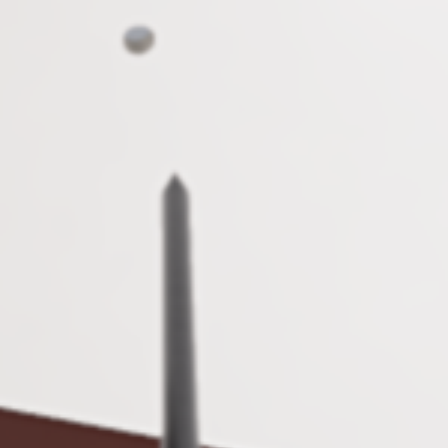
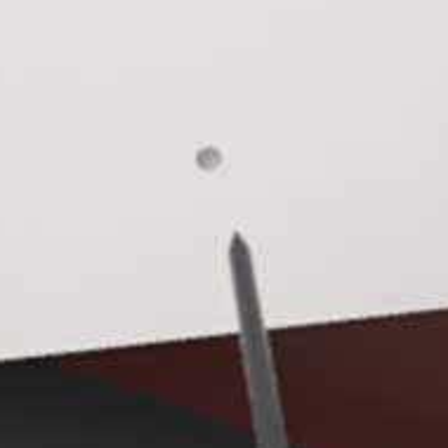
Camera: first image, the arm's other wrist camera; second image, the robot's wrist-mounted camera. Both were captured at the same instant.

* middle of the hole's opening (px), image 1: x=138, y=40
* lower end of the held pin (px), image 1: x=174, y=173
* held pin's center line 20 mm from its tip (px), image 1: x=178, y=307
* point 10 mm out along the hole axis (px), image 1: x=149, y=88
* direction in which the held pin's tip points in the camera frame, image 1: [0.12, -0.50, 0.85]
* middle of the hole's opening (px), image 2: x=208, y=158
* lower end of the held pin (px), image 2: x=235, y=231
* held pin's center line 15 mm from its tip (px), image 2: x=250, y=320
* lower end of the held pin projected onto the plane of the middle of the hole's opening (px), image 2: x=222, y=145
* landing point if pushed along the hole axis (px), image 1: x=148, y=59
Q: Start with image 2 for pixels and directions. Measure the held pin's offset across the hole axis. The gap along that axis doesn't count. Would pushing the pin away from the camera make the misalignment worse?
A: No
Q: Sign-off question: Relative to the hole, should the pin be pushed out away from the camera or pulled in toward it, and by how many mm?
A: Out away from the camera, 1.5 mm
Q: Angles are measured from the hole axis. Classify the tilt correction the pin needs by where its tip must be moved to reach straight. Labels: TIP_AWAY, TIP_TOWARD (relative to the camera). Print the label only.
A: TIP_AWAY
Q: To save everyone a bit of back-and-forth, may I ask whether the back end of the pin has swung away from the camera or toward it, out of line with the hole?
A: Away
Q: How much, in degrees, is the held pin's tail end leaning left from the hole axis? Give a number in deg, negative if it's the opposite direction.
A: -1
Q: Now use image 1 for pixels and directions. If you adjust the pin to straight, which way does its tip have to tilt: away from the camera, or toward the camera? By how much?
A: Toward the camera, 2 degrees
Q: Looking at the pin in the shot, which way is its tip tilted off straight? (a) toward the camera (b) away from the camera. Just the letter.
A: b
